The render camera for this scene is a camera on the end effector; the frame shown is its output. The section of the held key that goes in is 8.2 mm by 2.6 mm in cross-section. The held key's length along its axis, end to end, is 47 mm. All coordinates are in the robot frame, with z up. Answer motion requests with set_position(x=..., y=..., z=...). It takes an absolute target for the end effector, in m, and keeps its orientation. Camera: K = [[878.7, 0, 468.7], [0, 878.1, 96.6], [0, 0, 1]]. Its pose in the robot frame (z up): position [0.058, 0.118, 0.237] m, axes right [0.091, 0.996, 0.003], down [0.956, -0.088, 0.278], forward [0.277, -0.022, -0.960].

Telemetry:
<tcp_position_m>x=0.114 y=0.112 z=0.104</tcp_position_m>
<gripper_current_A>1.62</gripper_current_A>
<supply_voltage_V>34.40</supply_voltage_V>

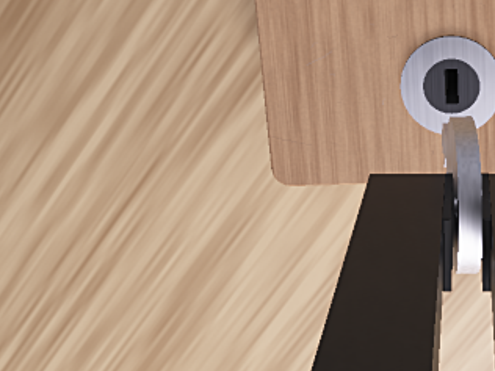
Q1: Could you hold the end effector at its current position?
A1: set_position(x=0.114, y=0.112, z=0.104)
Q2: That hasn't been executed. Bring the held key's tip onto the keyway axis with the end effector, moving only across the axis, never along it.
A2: set_position(x=0.115, y=0.112, z=0.104)
